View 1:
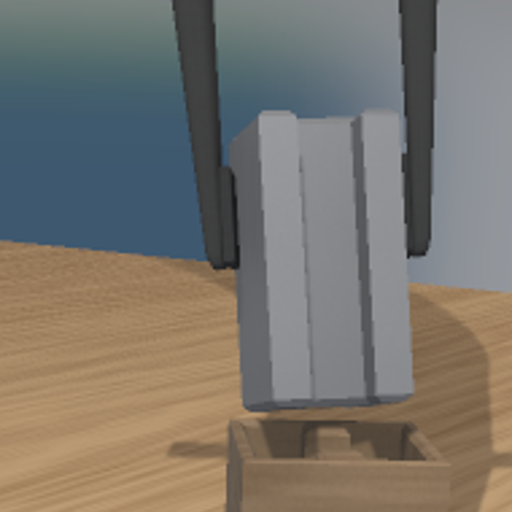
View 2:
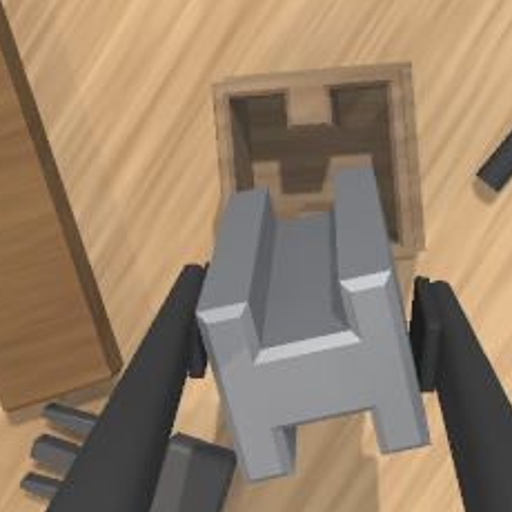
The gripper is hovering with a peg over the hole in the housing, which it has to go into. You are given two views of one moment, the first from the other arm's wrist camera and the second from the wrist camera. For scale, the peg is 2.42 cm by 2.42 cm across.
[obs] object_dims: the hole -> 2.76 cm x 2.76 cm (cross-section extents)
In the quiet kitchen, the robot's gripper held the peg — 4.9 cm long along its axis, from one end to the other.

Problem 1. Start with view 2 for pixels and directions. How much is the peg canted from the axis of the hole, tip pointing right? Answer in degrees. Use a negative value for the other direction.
-5
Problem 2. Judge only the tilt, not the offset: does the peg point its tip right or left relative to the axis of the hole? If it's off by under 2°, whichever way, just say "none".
Left
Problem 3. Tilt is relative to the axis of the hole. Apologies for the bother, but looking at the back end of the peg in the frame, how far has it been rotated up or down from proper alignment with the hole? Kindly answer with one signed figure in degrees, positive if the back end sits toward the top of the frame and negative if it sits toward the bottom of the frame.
-13°
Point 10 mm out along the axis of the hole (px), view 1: x=337, y=380
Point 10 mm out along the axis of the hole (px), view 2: x=306, y=174
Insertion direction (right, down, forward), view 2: [0.07, -0.03, 1.00]
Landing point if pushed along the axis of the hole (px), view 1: x=324, y=424
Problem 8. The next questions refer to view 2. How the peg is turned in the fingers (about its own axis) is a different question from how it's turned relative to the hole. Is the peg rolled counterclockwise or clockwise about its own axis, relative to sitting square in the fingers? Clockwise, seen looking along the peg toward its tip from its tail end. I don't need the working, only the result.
Counterclockwise
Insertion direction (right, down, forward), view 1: [-0.03, 0.97, 0.24]
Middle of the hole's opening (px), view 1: x=334, y=439
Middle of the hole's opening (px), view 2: x=312, y=170
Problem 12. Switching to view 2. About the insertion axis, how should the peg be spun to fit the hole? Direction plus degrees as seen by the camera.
CW 8°
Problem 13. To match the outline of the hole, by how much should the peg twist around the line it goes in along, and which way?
Clockwise, 8°.
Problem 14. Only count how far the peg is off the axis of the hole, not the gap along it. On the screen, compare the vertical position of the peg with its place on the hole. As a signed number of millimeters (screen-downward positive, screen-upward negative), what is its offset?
+12.1 mm
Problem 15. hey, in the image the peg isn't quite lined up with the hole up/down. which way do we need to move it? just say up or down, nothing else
up
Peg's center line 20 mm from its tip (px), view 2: x=316, y=289
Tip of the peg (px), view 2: x=317, y=242
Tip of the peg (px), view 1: x=325, y=407
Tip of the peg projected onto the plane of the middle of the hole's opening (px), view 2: x=318, y=240
